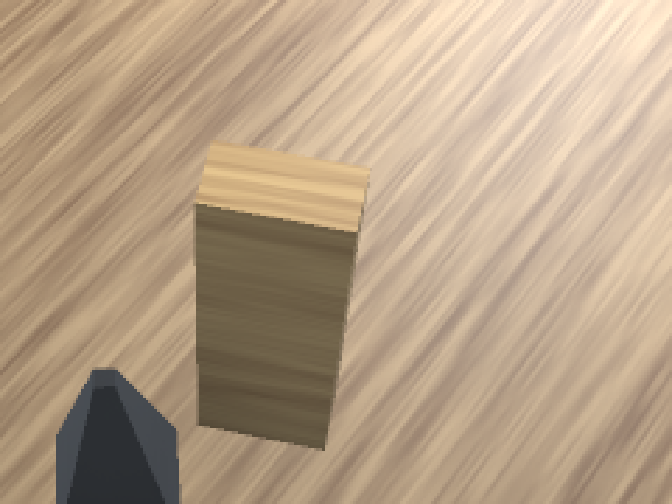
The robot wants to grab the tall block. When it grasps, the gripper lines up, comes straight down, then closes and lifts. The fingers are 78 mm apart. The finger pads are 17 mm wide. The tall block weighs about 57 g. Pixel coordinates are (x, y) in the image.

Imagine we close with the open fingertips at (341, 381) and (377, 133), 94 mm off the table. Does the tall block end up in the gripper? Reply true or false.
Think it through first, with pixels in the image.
Way in: clear.
The fingers overlap it by 24 mm from their tips.
Width at the pads: 20 mm
Once gripped, the pads press on it head-on.
Weight: about 57 g
Center of mass: (274, 311), 18 mm horizontally from the middle of where it's gripped
The pads can hold that.
Answer: true
